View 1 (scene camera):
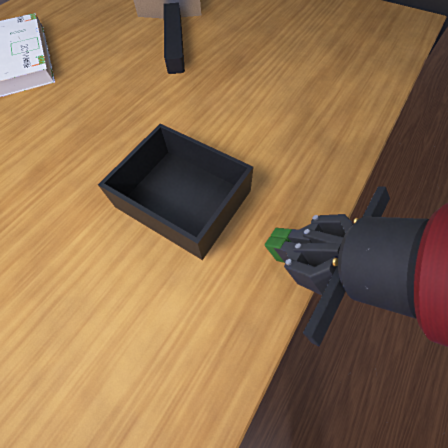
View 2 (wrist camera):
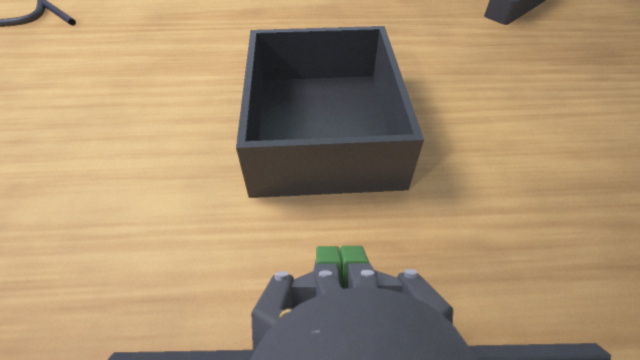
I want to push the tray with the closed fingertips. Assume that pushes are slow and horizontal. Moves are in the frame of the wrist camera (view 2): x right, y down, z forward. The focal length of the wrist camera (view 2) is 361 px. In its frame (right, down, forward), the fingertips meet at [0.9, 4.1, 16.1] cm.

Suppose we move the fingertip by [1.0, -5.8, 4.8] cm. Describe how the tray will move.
It slides, and turns counterclockwise by about 5° (seen from above).

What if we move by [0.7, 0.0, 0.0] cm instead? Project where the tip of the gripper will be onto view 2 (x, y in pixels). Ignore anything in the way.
[355, 271]

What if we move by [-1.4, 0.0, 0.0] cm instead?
[308, 271]

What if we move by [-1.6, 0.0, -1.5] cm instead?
[301, 280]

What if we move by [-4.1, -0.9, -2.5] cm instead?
[234, 264]
